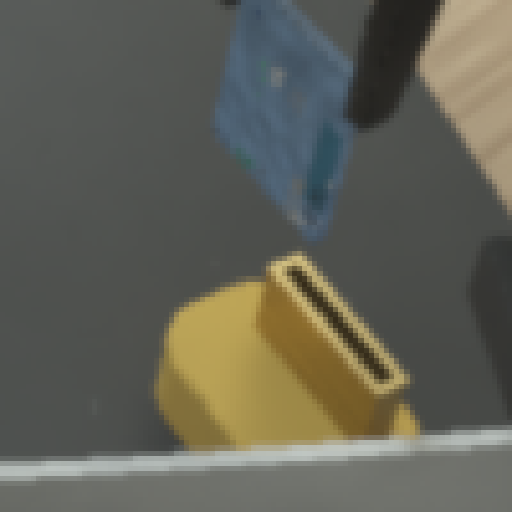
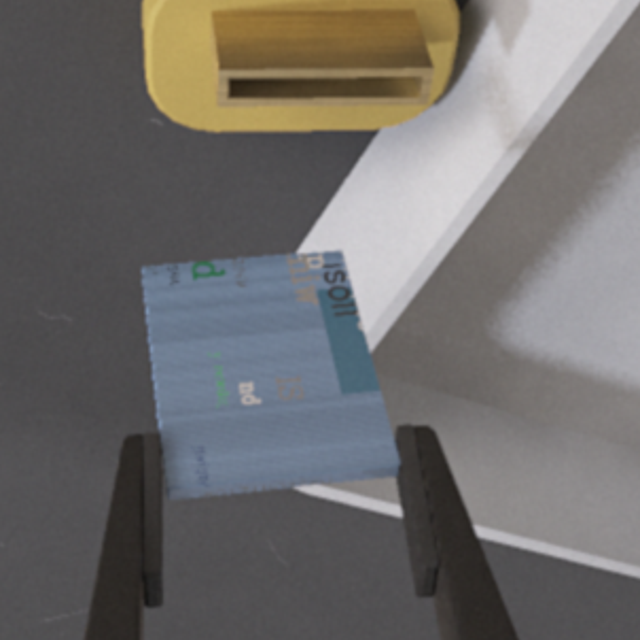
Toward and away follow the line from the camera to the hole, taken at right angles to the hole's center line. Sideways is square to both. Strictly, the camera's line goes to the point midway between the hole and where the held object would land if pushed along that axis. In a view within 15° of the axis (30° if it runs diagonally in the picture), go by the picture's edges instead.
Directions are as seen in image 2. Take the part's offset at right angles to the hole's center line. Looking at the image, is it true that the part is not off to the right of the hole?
Yes

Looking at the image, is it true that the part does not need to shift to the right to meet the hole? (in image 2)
No

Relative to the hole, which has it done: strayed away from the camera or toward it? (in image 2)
away

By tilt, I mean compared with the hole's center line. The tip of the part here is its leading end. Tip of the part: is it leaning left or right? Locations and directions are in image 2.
Left.

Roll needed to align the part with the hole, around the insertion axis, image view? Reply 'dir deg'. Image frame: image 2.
cw 2.4

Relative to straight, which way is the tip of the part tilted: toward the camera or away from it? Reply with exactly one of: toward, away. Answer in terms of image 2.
toward

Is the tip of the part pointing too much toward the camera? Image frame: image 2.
Yes

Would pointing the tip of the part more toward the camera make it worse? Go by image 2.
Yes
